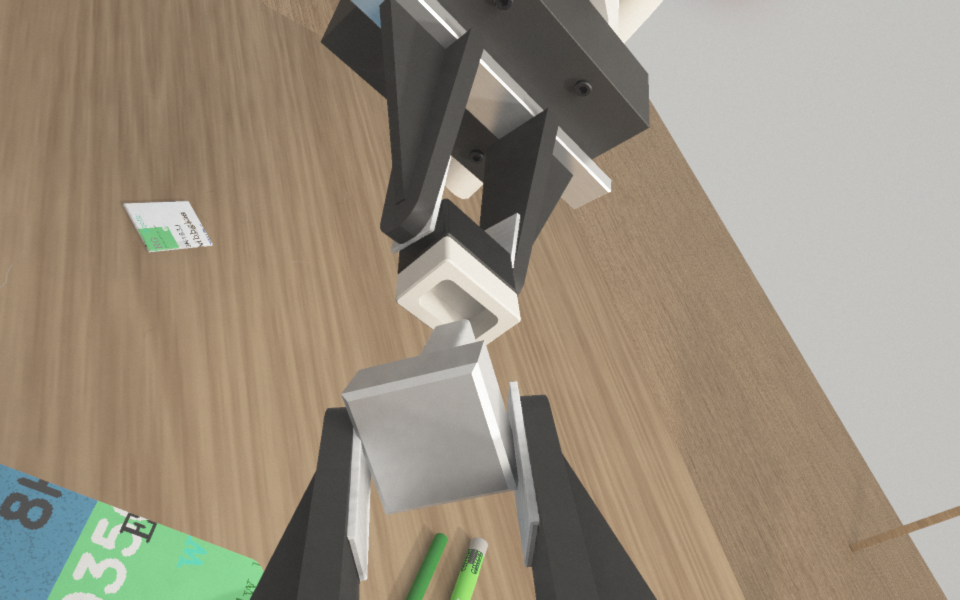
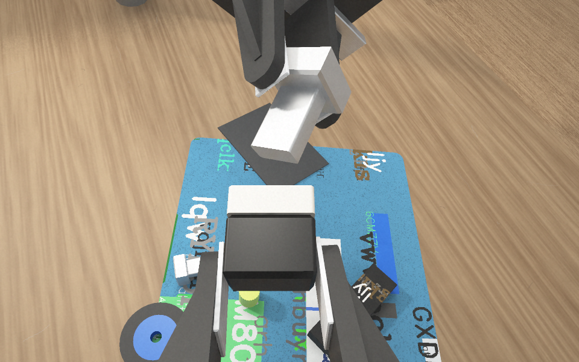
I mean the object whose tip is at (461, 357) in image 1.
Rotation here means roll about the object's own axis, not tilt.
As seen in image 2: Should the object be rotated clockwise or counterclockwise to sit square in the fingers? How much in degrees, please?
counterclockwise, 15°

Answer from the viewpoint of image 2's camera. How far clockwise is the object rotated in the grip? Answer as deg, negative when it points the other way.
15

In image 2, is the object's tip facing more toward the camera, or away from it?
toward
